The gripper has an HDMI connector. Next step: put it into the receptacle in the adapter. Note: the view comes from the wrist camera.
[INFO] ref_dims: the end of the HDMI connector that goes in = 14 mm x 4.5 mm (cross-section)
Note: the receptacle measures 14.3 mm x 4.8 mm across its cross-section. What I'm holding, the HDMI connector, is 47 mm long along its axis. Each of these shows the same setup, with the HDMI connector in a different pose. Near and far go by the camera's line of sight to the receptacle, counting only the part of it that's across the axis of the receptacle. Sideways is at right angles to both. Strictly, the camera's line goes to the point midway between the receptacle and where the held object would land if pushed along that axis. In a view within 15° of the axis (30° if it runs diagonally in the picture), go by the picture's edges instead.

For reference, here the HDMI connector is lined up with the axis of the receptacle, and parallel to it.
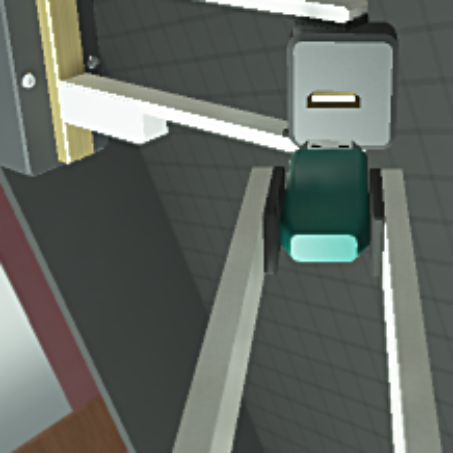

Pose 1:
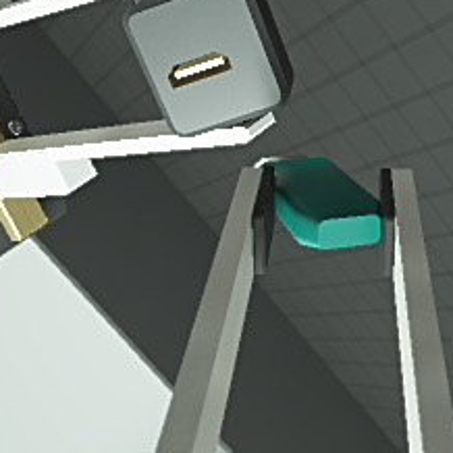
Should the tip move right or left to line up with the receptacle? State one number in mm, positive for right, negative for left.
-25.5
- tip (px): (284, 165)
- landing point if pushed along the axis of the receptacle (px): (285, 161)
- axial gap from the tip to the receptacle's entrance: 2.6 mm

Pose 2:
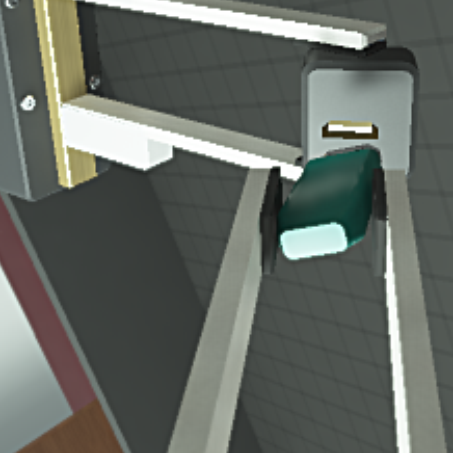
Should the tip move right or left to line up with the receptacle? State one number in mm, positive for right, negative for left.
-0.1
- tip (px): (350, 156)
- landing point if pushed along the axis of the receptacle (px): (350, 123)
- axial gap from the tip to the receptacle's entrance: 21.6 mm

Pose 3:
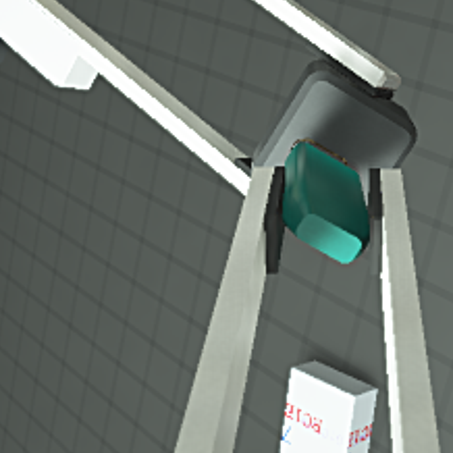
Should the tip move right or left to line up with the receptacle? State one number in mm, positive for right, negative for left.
0.1
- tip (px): (321, 159)
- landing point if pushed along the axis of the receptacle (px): (321, 157)
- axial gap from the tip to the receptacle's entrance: 1.3 mm

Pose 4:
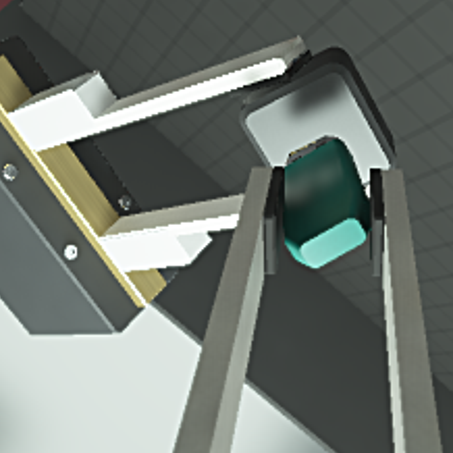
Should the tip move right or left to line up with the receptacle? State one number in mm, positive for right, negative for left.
0.0
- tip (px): (312, 153)
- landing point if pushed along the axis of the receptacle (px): (314, 135)
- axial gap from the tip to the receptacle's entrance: 11.6 mm

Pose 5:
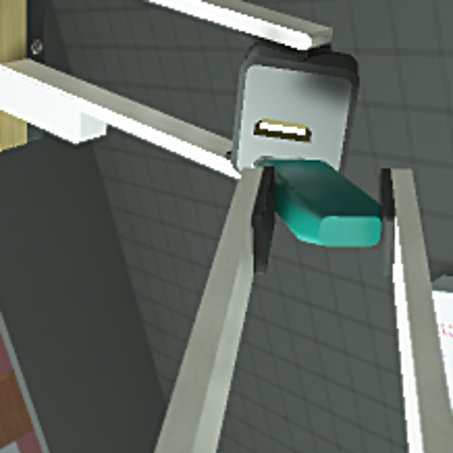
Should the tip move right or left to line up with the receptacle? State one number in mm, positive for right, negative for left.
-1.4
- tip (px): (281, 166)
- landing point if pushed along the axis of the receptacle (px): (287, 134)
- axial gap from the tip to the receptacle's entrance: 20.4 mm

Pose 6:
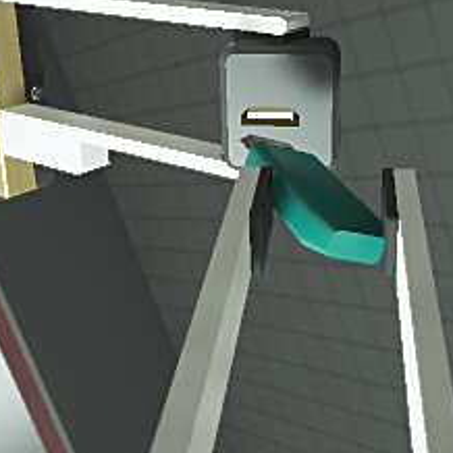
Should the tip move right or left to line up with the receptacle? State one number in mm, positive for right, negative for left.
-1.5
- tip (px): (266, 147)
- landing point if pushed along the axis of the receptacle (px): (274, 122)
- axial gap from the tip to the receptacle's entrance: 21.0 mm

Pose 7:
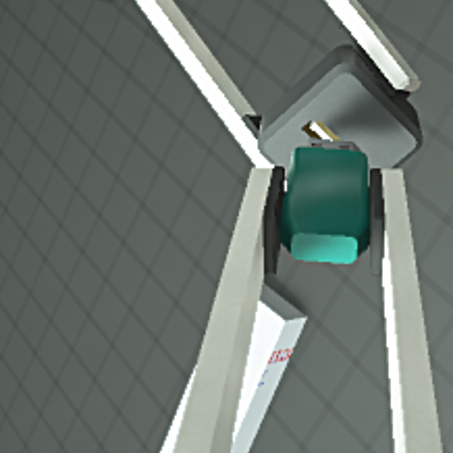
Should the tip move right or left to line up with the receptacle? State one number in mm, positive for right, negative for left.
-0.3
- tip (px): (330, 148)
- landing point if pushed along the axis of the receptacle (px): (330, 132)
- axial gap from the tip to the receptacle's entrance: 9.5 mm
